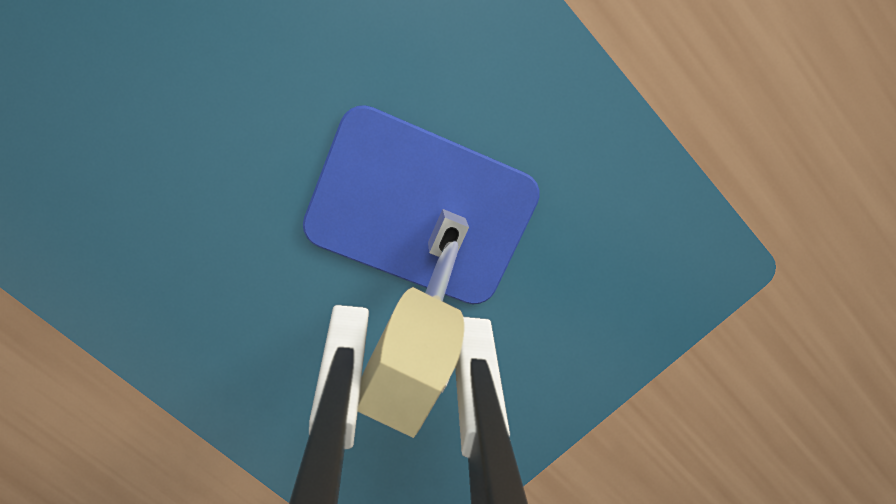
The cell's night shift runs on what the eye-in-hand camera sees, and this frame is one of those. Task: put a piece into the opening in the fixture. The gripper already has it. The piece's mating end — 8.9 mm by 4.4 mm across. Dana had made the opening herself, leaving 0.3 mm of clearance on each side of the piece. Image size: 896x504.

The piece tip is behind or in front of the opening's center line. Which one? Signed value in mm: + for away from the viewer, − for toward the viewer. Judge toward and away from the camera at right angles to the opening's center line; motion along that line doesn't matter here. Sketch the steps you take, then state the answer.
Tip at [448, 252], opening at [449, 240]
Gap along the axis ≈ 1.7 mm
Pushed straight in, it lands at [448, 251]
Its miss has a component of 10.6 px away from the viewer
Scale that way ≈ 2.81 px/mm
Offset = 10.6 / 2.81 = 3.8 mm
So: 3.8
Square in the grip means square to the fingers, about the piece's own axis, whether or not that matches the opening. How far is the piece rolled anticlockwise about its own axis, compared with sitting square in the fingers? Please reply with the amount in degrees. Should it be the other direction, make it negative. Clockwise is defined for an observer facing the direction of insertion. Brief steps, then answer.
Across its tip, its midline runs from [443, 250] to [454, 255]
Square in the fingers, that would run from [442, 251] to [454, 253]
So it's rolled about 17° clockwise
So: -17
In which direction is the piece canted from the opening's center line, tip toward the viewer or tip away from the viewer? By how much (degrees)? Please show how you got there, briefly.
Tip at [448, 252]
50 mm back along its center line: [424, 323]
If it were straight, that would be at [462, 310]
The difference has a component of 5.1 px away from the viewer
At about 3.52 px/mm, that's 5.1 / 3.52 = 1.4 mm
Its back end leans asin(1.4 / 50) = 2° that way, so its tip points toward the viewer
So: 2° toward
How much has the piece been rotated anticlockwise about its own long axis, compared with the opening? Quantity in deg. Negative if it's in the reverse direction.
-2
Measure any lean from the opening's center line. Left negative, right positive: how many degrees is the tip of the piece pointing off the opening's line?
12°
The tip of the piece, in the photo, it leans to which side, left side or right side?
right
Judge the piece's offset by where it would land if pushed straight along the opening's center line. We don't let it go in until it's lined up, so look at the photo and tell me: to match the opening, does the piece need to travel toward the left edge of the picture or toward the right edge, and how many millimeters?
Toward the right edge, 1.2 mm
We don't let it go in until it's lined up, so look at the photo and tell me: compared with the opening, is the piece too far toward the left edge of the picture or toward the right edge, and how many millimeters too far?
Toward the left edge, 1.2 mm
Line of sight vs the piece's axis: 23°
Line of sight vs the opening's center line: 17°
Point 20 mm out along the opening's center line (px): [453, 258]
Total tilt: 13°
